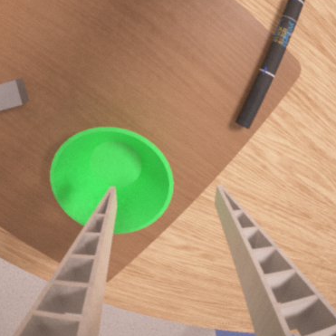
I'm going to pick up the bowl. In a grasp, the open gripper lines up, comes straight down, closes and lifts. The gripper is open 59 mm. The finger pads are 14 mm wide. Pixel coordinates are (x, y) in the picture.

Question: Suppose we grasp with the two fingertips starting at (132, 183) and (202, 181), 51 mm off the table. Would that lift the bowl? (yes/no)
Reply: no
